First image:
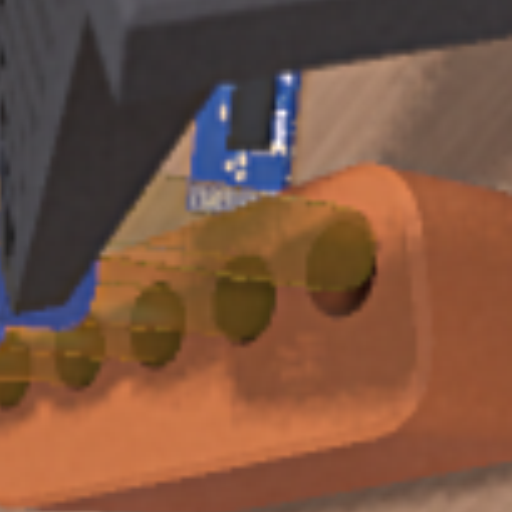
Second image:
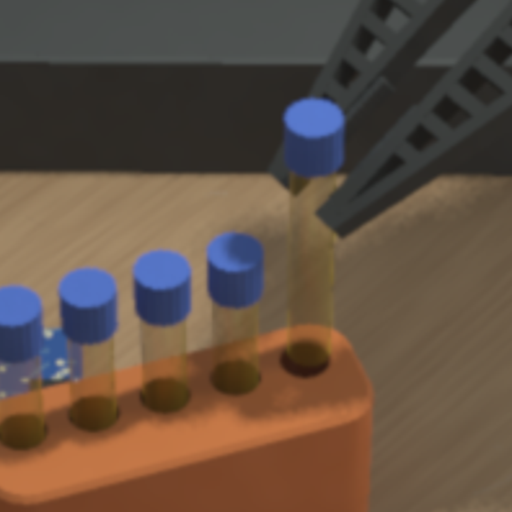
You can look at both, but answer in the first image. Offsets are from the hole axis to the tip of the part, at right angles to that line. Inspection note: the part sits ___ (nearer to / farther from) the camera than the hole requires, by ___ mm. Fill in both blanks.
Nearer to, 1 mm
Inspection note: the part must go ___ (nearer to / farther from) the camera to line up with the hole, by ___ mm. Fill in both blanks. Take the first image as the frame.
Farther from, 1 mm
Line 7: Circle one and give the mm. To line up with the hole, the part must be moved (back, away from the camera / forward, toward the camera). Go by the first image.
Back, away from the camera, 1 mm
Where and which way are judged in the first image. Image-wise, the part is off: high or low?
High
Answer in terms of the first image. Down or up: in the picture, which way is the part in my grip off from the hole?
up
